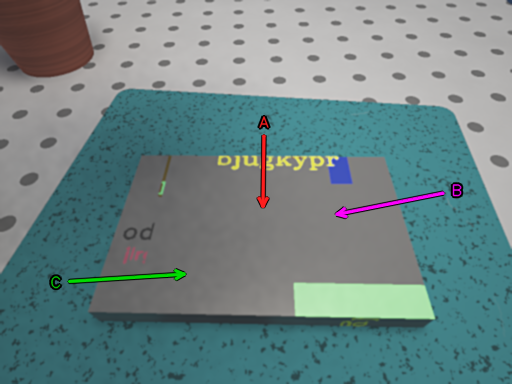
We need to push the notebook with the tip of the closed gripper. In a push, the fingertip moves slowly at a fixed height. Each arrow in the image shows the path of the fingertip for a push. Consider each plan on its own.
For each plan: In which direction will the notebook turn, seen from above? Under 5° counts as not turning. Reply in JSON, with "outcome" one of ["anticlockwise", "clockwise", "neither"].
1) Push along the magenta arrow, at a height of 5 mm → {"outcome": "neither"}
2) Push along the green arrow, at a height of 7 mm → {"outcome": "anticlockwise"}
